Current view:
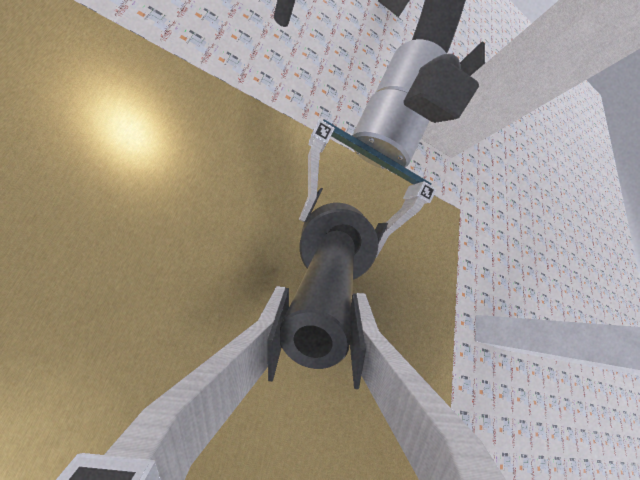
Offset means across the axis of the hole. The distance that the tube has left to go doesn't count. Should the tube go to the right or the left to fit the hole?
It should go to the right.

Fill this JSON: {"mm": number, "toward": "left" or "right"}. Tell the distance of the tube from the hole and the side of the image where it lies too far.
{"mm": 6.2, "toward": "left"}

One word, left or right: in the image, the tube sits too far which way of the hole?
left

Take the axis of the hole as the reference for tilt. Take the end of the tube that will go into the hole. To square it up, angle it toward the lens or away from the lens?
Toward the lens

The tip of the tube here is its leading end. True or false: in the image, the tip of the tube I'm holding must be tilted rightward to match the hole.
False

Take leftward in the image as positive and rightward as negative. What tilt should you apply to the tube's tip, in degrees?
10°
